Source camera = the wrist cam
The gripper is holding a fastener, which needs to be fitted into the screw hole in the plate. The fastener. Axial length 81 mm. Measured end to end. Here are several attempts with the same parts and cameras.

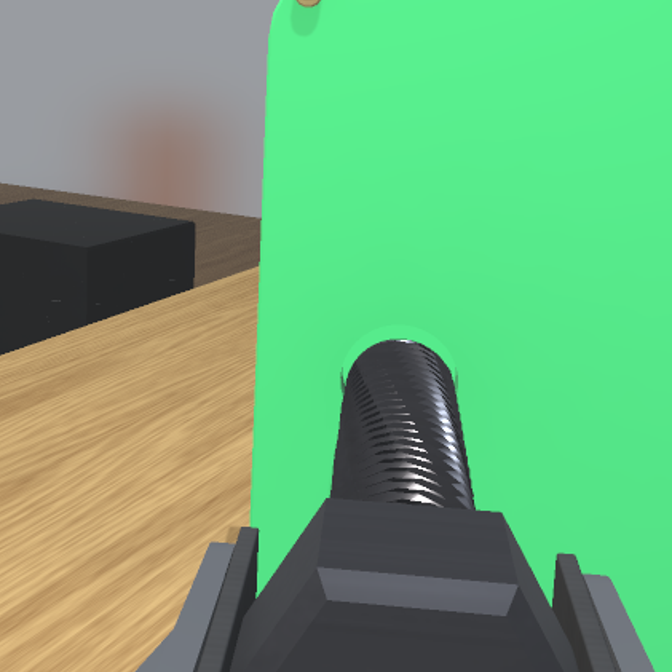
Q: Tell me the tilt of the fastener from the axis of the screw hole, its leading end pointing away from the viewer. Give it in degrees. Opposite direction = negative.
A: 0
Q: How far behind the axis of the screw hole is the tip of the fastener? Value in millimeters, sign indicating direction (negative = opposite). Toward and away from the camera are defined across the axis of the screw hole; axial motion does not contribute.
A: 0.0
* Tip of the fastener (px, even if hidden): [399, 389]
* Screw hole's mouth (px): [398, 381]
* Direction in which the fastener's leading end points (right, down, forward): [0.10, -0.16, 0.98]
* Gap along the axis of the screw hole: 3.7 mm

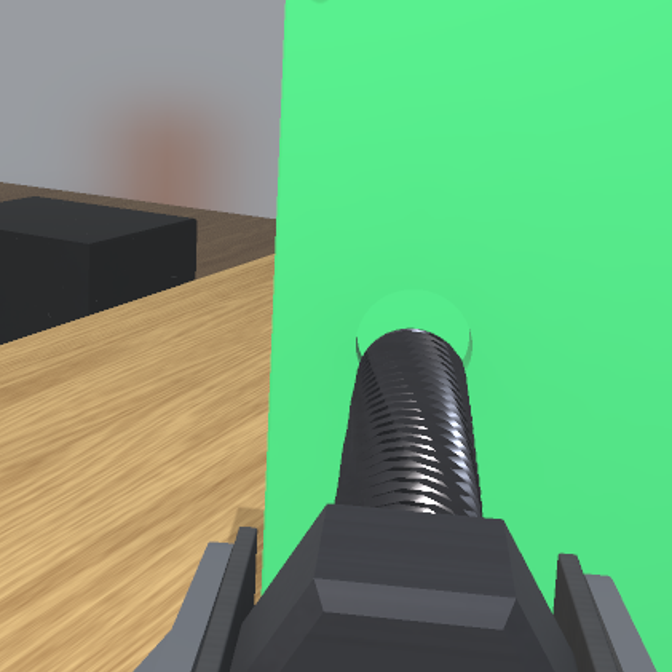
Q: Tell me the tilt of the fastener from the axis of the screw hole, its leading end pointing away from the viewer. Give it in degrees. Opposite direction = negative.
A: -2
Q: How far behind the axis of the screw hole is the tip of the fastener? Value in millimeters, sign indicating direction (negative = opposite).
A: +2.9
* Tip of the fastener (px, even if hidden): [410, 378]
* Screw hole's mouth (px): [413, 345]
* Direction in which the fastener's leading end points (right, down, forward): [0.13, -0.18, 0.97]
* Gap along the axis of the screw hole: 6.6 mm

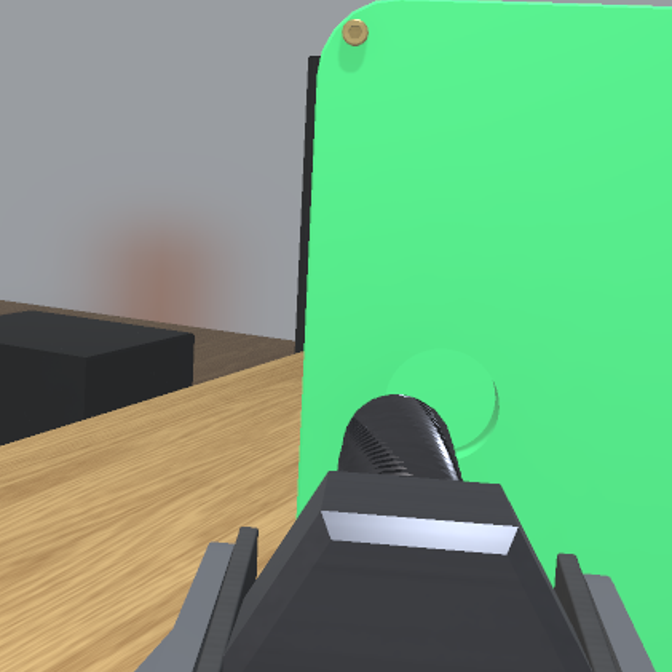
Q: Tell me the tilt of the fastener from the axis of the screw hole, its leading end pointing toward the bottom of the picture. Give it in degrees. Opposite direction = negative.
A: +2
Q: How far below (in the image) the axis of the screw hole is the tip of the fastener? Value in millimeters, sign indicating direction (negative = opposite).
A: +4.2
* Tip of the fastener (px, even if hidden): [396, 446]
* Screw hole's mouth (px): [441, 405]
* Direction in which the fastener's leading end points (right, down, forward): [0.10, -0.01, 1.00]
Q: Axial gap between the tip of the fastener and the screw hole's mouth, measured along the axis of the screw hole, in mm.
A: Hard to tell when looking along the axis: about 0 to 16 mm. A look from the side would settle it.
